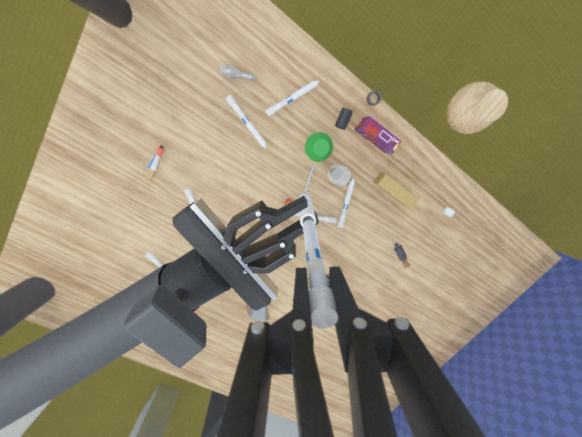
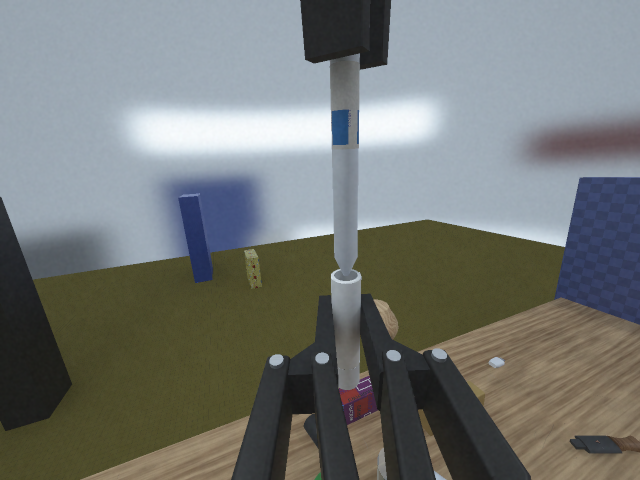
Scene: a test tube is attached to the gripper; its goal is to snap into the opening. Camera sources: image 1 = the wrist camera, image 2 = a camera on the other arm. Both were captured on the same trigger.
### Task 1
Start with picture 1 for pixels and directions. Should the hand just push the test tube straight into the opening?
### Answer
Yes. It's lined up and straight, so slide it straight in.

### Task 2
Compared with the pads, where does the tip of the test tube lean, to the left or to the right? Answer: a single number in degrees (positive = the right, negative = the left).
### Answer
0
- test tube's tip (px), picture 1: (308, 221)
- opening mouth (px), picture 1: (308, 221)
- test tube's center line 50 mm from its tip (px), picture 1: (313, 251)
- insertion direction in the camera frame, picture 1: [0.00, -0.38, 0.92]
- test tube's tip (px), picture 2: (345, 274)
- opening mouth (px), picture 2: (345, 275)
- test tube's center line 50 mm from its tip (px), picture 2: (345, 155)
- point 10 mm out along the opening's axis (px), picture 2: (345, 254)
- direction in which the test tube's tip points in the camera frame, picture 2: [0.04, 0.93, 0.35]
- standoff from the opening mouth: 0.2 mm
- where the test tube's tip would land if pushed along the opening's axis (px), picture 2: (345, 275)
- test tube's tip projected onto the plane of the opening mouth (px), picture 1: (308, 221)

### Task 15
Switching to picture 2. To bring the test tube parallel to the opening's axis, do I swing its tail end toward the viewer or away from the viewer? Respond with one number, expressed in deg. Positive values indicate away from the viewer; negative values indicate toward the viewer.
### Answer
0
